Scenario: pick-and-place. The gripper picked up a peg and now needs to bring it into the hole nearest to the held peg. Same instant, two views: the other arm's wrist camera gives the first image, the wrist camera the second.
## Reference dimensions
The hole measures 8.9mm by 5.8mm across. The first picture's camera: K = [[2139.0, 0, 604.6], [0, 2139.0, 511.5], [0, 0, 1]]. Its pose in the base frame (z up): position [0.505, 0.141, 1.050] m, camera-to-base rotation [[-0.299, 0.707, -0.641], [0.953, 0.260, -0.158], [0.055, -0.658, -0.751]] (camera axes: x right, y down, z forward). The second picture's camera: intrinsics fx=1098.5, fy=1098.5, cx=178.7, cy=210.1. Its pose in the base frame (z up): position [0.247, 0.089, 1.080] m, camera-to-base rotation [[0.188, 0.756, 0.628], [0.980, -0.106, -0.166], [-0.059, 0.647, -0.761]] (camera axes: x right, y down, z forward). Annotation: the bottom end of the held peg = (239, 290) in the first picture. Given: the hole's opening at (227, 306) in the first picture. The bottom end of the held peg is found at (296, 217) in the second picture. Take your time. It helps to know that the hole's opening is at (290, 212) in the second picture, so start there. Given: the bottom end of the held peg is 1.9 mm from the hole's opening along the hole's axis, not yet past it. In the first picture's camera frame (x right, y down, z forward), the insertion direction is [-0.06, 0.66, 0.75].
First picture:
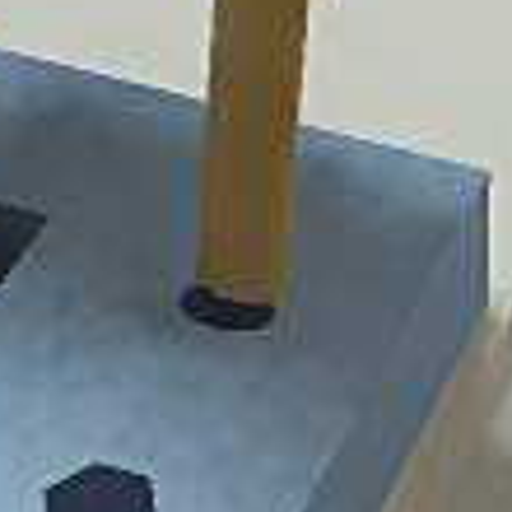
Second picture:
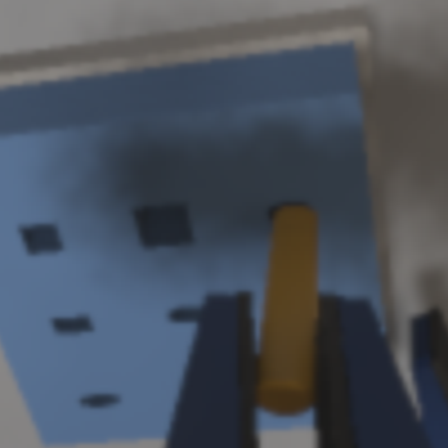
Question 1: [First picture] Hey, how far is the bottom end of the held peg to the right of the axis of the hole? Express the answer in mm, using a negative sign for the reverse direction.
1.2
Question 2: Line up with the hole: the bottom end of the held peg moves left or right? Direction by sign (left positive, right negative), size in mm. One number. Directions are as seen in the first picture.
1.2
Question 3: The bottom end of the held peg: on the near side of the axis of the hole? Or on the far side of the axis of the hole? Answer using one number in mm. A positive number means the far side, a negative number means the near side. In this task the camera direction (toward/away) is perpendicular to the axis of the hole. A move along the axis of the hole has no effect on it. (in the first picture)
-0.2
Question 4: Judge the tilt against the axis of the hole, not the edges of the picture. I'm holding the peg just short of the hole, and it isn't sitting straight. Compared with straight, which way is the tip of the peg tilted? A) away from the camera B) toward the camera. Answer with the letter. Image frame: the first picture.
B
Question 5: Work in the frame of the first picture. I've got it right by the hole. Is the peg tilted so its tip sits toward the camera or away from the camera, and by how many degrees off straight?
Tip toward the camera, 18°
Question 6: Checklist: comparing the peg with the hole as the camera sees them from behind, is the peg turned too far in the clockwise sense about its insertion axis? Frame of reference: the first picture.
Yes
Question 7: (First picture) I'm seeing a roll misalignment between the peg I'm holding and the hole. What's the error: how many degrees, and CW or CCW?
11° CW
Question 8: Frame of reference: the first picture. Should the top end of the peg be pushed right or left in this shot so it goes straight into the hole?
Left.
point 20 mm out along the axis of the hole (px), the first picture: (207, 124)
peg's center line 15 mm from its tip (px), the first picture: (251, 126)
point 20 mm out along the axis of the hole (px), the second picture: (292, 285)
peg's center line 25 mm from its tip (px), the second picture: (292, 269)
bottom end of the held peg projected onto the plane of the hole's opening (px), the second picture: (296, 210)
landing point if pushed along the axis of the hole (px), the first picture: (241, 307)
